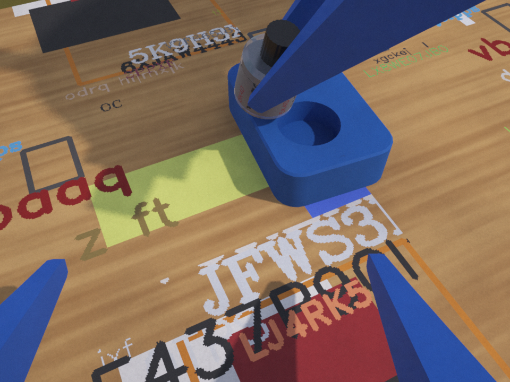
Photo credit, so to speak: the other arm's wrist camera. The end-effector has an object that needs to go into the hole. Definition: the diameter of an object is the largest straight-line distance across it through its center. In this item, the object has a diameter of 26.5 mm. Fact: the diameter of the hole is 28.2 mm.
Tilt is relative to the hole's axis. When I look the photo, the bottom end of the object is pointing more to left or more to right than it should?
left

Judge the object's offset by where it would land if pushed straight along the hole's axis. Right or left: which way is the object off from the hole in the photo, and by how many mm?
Left, 21 mm

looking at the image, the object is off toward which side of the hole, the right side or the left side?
the left side

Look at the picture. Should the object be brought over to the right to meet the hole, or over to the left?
right

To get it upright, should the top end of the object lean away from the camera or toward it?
away

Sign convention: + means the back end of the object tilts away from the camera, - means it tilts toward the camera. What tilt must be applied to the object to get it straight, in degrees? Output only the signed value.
+12

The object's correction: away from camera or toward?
Toward the camera.
